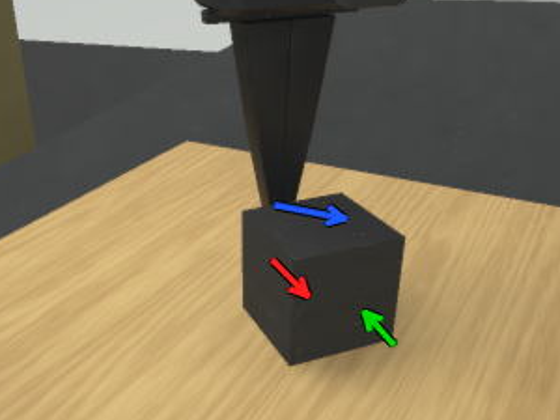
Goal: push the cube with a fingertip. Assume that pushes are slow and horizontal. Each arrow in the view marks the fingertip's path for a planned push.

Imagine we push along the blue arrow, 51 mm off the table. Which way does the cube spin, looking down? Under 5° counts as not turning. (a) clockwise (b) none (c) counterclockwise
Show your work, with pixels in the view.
The push goes from (276, 205) to (343, 218).
In the view, it goes mostly right.
The center of mass is at (317, 274). Projected to the push's height, it's at (318, 242).
The push's line passes above the center of mass.
Pushing right, above the center of mass, turns it clockwise.
Answer: a
